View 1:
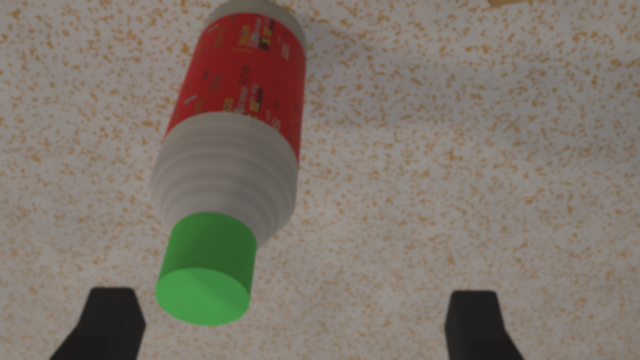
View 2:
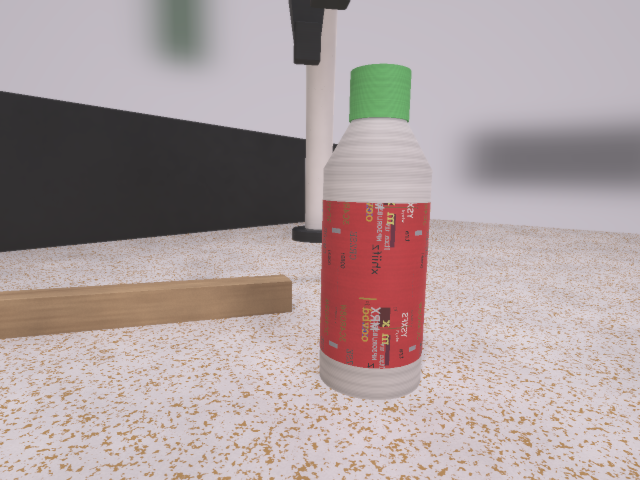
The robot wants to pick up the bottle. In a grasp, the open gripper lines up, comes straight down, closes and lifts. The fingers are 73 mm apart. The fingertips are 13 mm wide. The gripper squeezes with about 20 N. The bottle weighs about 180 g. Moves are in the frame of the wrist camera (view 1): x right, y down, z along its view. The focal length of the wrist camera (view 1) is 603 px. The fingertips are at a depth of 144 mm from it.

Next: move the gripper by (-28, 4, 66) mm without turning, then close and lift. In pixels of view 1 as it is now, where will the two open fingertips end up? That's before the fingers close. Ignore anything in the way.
(115, 278) and (324, 280)

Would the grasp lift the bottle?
No
